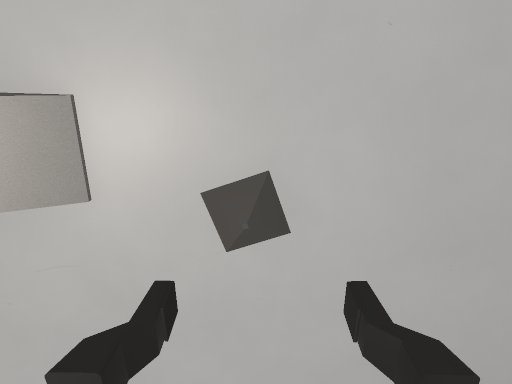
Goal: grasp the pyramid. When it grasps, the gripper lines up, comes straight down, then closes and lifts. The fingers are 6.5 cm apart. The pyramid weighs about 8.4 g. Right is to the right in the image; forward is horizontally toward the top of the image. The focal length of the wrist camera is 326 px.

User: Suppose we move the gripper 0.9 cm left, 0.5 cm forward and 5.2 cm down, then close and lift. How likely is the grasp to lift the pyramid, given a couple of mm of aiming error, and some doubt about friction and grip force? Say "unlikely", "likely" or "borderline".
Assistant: unlikely
